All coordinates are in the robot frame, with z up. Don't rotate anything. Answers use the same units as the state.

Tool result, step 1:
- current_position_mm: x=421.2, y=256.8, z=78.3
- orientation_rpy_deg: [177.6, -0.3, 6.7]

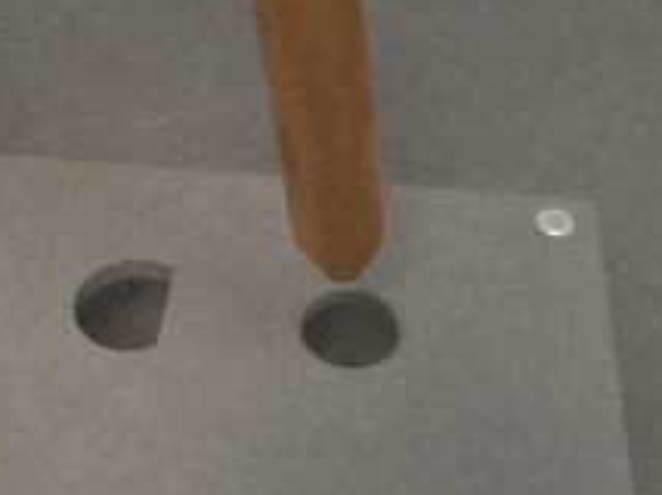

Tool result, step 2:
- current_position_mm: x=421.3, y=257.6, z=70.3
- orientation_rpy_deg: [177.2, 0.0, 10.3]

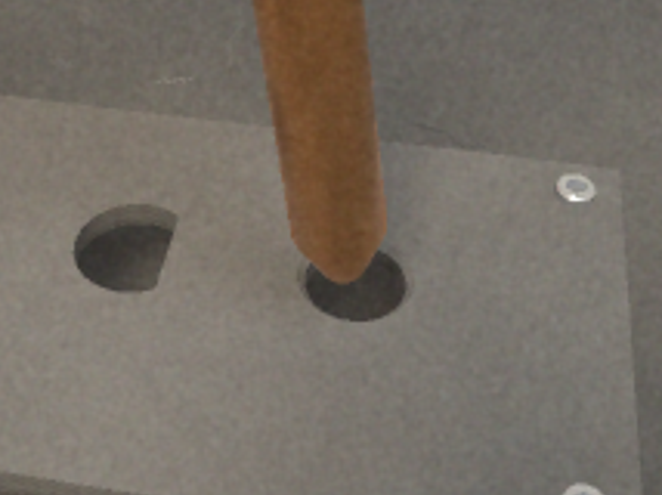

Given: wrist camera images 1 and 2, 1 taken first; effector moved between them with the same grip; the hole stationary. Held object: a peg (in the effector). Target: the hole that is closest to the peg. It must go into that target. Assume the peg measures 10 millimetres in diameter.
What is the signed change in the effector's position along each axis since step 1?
x=0.1, y=0.8, z=-8.0
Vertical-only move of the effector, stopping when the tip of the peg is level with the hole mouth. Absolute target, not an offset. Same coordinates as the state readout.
x=421.3, y=257.6, z=63.0
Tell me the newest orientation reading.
[177.2, 0.0, 10.3]
